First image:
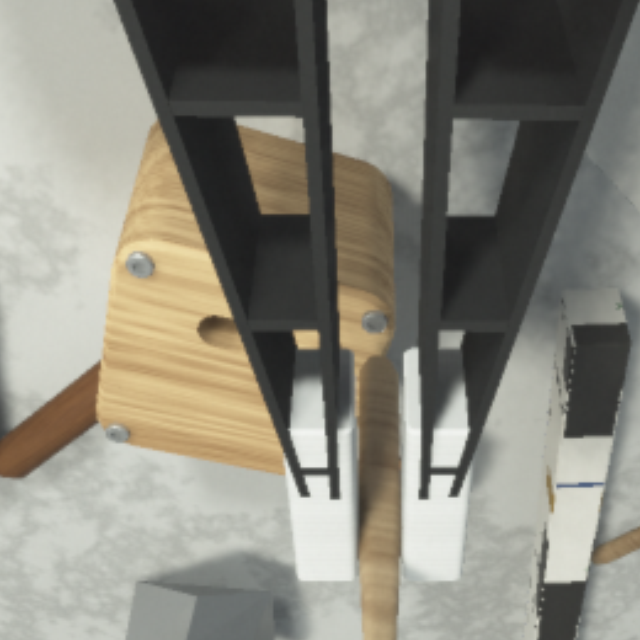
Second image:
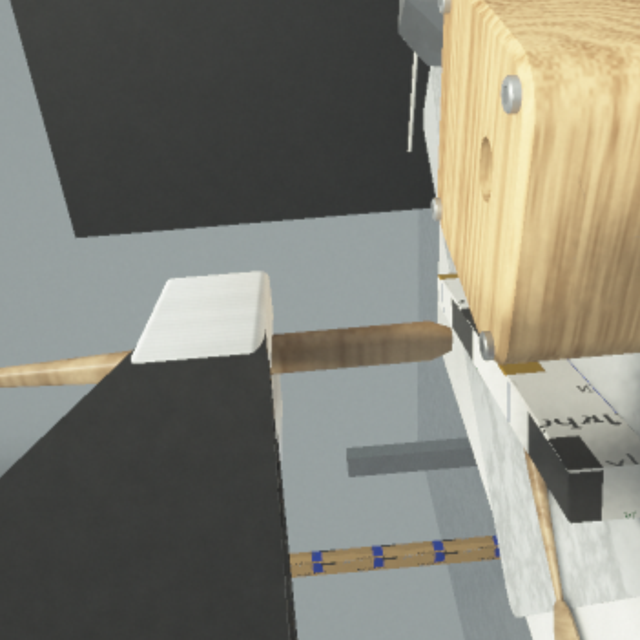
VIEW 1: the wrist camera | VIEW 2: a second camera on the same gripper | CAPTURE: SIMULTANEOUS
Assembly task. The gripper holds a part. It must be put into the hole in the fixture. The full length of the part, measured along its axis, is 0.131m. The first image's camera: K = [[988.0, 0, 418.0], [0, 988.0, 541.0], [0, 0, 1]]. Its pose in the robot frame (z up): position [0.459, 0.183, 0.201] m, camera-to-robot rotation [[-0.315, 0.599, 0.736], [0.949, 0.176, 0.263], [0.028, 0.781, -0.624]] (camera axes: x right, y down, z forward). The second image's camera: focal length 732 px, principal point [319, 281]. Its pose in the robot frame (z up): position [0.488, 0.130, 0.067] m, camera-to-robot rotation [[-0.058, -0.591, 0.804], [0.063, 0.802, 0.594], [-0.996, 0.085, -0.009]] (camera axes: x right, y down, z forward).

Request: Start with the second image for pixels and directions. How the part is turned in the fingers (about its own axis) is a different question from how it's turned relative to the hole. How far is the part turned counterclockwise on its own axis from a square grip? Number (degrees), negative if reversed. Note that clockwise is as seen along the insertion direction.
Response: -15

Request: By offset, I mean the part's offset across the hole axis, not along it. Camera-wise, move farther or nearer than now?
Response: Nearer

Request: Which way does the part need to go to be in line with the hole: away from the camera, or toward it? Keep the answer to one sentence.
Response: It needs to go toward the camera.

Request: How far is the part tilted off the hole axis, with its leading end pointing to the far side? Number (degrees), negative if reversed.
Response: 0

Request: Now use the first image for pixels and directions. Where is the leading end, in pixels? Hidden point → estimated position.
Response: [378, 361]

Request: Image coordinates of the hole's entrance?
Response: [225, 333]

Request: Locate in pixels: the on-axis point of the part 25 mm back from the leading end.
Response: [379, 447]

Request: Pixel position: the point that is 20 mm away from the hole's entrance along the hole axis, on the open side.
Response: [215, 398]

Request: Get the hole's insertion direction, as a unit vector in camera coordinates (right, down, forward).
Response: [-0.03, -0.78, 0.62]

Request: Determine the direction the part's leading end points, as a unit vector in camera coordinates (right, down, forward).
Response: [-0.03, -0.78, 0.62]

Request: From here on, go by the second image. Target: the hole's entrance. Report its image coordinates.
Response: [485, 169]

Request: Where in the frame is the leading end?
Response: [450, 339]

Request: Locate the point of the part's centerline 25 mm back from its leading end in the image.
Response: [320, 350]

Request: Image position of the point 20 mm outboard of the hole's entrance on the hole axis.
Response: [370, 179]

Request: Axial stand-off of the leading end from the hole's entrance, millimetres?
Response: 6.1 mm

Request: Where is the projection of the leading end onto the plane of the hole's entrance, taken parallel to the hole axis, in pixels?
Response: [482, 336]

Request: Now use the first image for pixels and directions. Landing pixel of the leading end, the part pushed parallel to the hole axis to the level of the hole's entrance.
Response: [378, 342]

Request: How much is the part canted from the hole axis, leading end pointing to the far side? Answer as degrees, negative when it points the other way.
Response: 0
